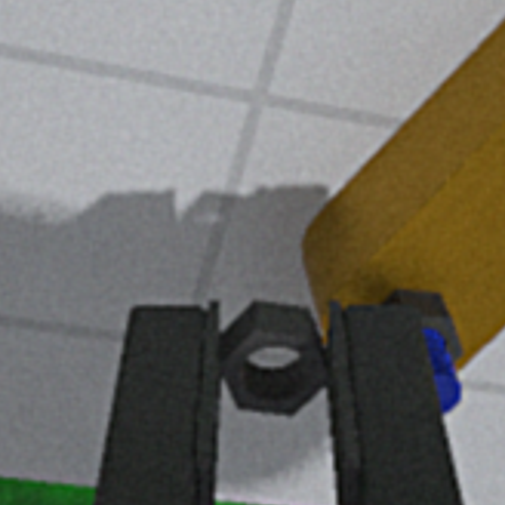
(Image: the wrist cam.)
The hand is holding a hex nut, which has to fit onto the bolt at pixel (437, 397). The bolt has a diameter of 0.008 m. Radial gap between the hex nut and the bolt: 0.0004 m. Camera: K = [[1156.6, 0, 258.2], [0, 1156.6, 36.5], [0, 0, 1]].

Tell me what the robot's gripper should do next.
Tilt the hex nut's tail end 5 degrees right and 2 degrees away from the camera, pivoting on its leading end. Move the hex nut 20 mm right and 23 mm away from the camera. Then push it straight on.
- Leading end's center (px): (272, 340)
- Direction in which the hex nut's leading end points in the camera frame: [-0.03, -0.40, 0.92]
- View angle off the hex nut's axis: 38 degrees
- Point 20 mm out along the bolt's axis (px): (477, 503)
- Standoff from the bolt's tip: 5 mm
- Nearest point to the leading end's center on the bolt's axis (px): (446, 422)
